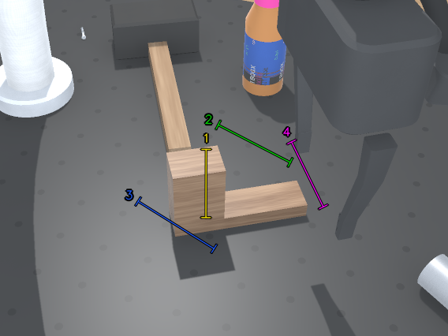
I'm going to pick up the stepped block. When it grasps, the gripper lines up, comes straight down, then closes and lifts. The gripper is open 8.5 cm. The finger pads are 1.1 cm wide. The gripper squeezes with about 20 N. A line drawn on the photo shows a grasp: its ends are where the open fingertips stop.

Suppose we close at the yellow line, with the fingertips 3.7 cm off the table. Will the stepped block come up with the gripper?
Yes.
